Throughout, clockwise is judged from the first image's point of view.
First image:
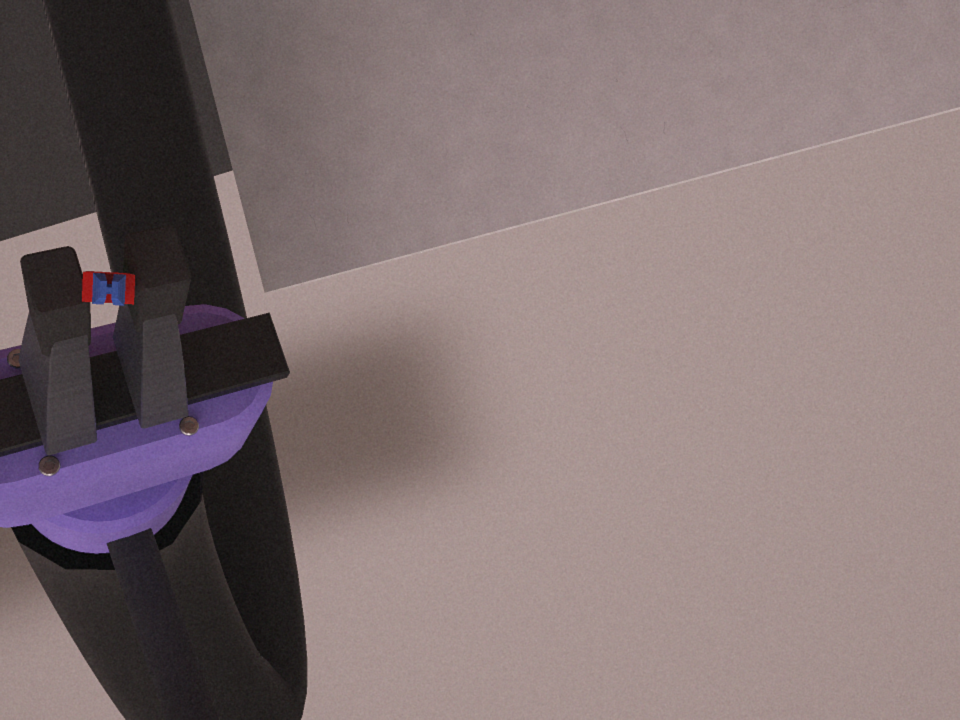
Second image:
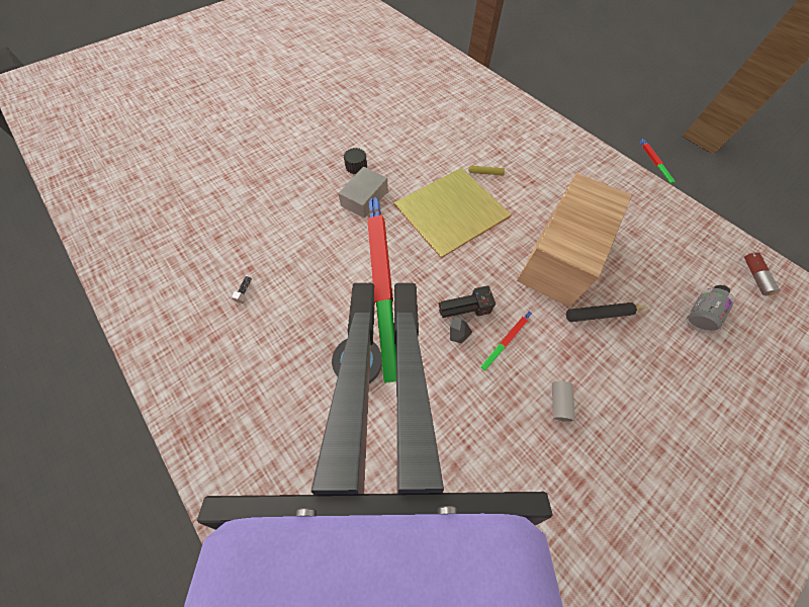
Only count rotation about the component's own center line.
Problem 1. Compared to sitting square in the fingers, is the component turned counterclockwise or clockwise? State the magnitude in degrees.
clockwise, 17 deg
